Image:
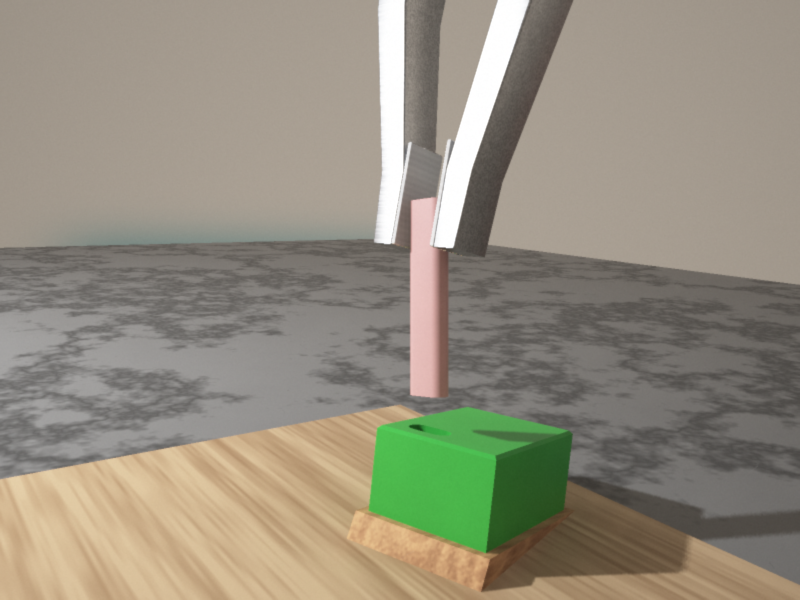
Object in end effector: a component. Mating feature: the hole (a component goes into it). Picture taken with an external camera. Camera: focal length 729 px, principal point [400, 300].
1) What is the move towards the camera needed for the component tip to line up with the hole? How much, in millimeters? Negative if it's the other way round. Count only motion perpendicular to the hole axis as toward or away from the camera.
-2.0
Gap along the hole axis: 11.1 mm
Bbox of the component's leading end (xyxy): [410, 393, 448, 397]
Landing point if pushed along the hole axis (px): [425, 430]
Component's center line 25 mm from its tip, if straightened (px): [437, 314]
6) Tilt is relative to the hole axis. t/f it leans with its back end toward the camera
false
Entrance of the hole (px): [429, 429]
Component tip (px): [429, 395]
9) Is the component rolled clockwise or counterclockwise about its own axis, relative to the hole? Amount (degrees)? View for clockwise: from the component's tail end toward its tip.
7.6° clockwise
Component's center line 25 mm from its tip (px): [429, 313]
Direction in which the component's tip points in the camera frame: [0.00, 1.00, -0.01]
